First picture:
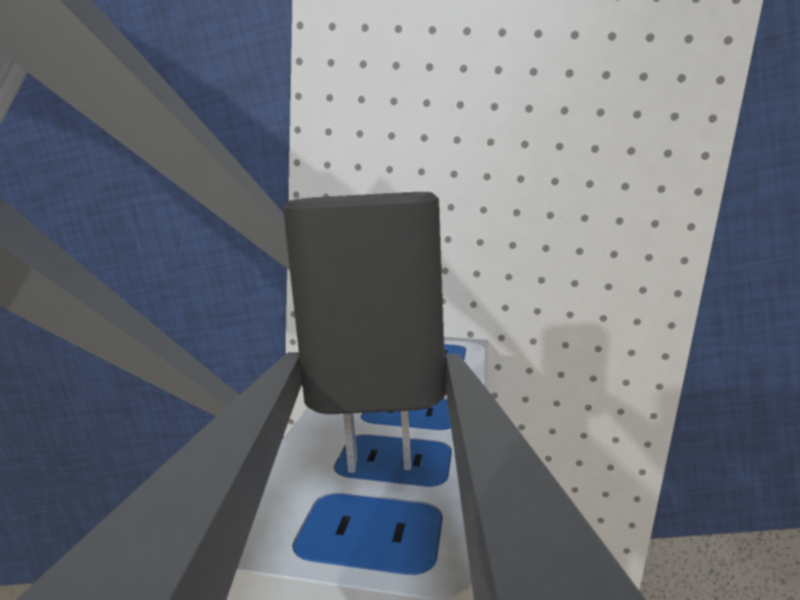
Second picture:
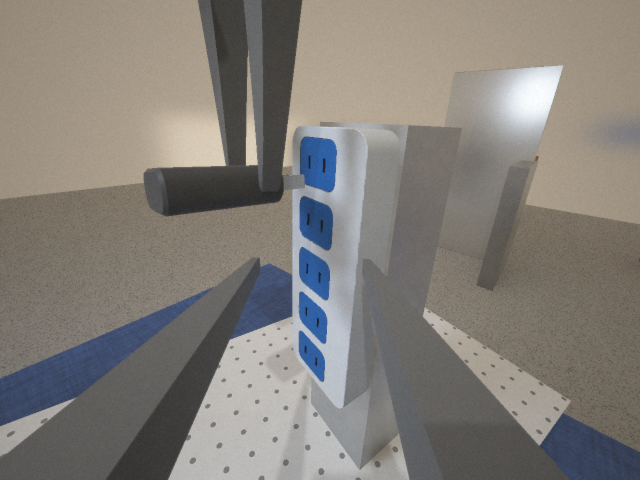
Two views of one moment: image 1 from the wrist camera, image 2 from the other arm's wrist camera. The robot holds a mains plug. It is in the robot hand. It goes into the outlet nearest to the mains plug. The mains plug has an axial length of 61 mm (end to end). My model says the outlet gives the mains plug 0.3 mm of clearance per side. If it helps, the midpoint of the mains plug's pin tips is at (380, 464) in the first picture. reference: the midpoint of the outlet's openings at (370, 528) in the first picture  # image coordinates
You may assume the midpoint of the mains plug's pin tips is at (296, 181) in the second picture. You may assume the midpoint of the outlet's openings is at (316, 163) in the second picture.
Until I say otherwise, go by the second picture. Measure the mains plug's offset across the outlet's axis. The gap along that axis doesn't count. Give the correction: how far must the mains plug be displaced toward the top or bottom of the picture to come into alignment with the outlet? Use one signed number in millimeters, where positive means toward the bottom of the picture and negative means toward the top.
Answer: -7.6 mm
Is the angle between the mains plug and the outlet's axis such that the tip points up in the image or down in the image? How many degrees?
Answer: 1° down
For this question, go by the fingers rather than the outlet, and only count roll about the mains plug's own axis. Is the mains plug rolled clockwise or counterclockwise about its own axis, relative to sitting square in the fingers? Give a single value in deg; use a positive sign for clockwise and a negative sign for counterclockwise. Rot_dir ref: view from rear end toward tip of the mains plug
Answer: 0
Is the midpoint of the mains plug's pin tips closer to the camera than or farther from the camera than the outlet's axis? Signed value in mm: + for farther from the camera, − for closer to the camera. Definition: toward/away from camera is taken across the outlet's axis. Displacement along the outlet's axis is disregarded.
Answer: 1.9
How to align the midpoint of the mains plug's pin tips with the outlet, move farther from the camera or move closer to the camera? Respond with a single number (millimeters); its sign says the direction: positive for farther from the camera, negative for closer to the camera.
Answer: -1.9
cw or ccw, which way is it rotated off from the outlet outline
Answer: ccw
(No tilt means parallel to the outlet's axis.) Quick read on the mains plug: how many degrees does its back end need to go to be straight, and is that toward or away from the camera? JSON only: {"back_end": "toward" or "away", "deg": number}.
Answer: {"back_end": "away", "deg": 4}
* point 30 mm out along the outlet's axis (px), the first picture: (372, 404)
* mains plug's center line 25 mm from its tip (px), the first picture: (373, 363)
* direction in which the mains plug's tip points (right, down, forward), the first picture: [0.05, 0.97, 0.25]
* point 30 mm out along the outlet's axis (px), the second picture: (260, 167)
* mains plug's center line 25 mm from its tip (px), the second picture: (248, 184)
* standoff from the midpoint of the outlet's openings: 11.5 mm
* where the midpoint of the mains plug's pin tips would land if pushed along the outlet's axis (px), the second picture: (315, 179)
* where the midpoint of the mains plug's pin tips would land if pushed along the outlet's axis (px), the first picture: (379, 508)
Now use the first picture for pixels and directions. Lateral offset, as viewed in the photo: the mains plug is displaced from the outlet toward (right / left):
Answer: Right
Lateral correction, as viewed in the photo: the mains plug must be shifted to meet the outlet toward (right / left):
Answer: Left
